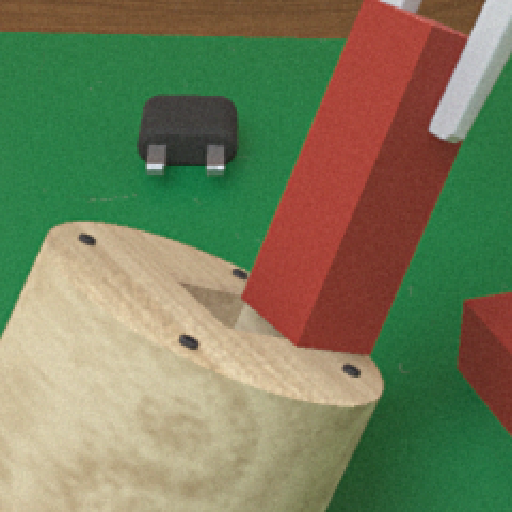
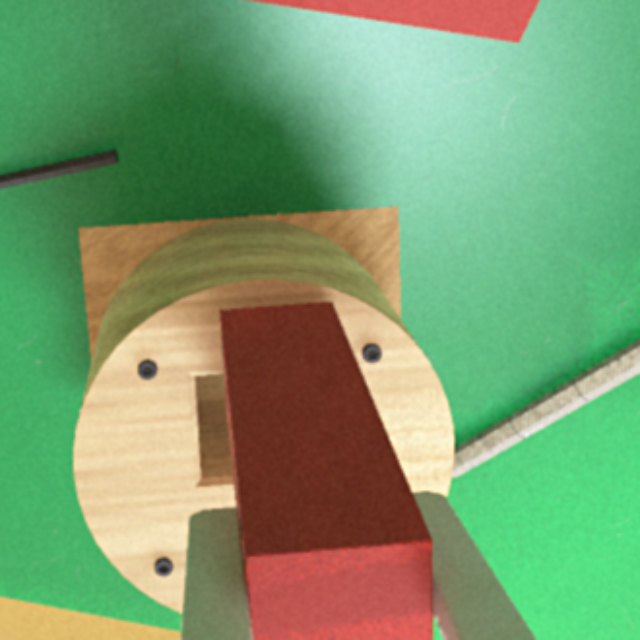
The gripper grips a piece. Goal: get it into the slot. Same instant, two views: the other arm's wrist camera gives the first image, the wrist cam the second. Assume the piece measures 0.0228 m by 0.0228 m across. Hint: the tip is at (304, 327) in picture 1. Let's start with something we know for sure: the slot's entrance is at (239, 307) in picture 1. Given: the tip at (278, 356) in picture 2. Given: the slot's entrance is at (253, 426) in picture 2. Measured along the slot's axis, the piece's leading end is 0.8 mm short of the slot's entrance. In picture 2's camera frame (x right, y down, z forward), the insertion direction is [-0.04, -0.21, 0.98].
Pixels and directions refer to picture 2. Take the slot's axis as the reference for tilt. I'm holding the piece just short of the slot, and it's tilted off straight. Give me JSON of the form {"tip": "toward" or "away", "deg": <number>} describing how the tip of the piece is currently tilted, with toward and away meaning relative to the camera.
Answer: {"tip": "toward", "deg": 3}

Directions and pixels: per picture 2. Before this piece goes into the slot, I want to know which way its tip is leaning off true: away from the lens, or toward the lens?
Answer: Toward the lens

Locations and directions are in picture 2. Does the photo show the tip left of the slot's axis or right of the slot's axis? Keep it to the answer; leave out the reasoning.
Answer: Right

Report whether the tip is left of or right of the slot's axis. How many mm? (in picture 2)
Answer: Right, 8.1 mm

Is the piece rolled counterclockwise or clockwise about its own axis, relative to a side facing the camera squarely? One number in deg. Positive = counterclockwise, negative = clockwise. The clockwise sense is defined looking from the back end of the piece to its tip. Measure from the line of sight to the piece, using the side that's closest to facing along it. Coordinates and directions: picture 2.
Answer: -9

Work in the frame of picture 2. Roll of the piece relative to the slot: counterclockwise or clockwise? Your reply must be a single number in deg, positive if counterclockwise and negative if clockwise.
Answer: 0

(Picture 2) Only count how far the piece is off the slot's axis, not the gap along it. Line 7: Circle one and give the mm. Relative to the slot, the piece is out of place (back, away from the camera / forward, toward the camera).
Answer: Forward, toward the camera, 14.4 mm

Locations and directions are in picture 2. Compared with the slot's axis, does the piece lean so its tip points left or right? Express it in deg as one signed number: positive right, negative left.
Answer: +1

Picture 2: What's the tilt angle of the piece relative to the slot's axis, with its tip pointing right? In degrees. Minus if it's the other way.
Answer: +1

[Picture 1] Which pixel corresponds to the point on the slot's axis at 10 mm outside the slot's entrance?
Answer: (257, 268)

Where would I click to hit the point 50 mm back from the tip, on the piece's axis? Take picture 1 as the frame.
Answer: (389, 127)

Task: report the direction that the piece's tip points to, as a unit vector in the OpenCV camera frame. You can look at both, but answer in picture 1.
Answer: [-0.37, 0.92, 0.13]

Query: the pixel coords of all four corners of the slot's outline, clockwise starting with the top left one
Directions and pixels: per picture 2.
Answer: (193, 378), (307, 370), (311, 473), (201, 481)

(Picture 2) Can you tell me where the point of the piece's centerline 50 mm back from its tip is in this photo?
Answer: (313, 504)

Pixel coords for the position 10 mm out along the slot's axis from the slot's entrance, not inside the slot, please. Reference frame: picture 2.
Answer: (257, 450)

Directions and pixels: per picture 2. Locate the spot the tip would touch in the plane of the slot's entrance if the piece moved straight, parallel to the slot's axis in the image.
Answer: (278, 355)

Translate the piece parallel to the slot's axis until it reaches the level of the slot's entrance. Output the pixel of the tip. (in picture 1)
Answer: (303, 330)

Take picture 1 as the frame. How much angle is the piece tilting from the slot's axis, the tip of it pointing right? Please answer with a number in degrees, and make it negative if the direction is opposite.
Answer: +2

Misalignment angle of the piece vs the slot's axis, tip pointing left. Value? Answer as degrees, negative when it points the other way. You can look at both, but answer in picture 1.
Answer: -2
